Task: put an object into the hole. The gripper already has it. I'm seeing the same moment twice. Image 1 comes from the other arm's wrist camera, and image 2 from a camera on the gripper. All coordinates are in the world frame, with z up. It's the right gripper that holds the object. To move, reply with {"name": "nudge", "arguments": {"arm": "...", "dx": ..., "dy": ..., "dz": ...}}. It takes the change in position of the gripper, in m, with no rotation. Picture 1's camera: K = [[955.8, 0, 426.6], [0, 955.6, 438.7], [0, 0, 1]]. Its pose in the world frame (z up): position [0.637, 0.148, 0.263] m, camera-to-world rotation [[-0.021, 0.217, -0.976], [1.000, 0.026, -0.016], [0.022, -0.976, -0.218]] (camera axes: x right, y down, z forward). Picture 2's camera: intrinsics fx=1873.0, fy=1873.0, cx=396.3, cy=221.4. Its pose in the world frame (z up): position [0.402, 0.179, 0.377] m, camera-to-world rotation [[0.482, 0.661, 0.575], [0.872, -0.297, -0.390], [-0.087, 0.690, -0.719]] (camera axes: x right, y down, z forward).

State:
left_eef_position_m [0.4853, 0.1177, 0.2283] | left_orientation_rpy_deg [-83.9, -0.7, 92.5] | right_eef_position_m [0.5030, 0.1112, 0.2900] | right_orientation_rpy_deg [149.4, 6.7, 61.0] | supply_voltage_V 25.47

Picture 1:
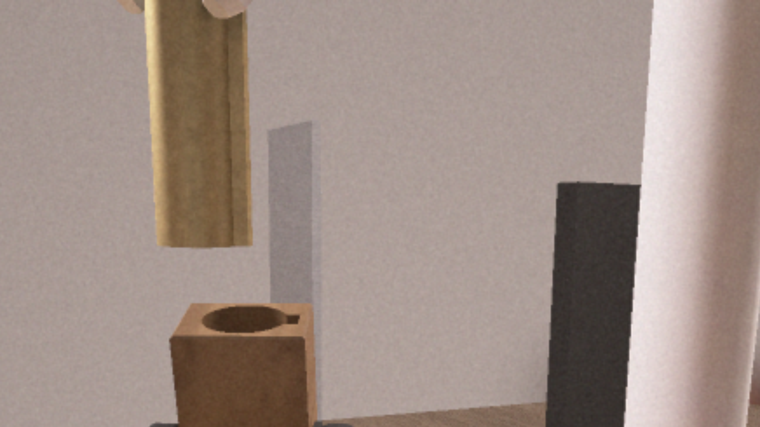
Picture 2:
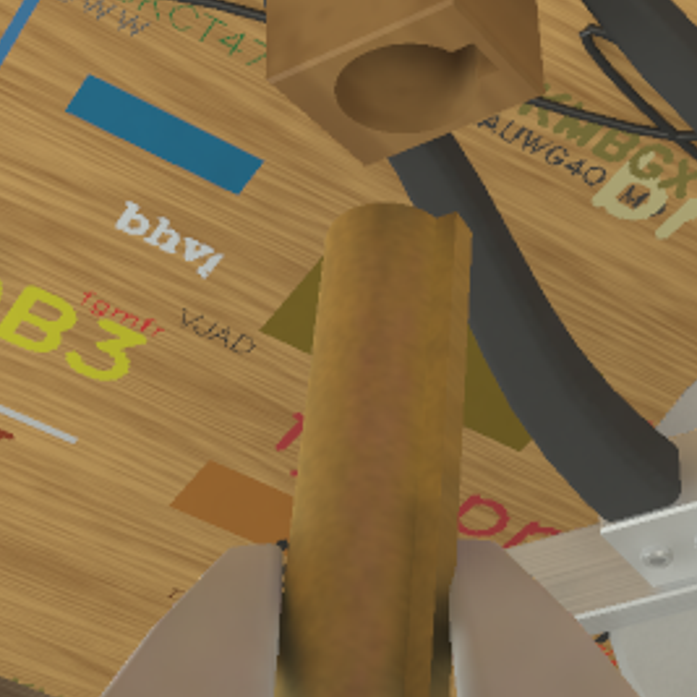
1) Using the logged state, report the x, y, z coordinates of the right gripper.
[0.5030, 0.1112, 0.2900]
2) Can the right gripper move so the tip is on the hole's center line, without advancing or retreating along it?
{"name": "nudge", "arguments": {"arm": "right", "dx": -0.0046, "dy": 0.0049, "dz": 0.0011}}
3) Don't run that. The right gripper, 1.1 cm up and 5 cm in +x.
{"name": "nudge", "arguments": {"arm": "right", "dx": 0.0500, "dy": 0.0000, "dz": 0.0110}}
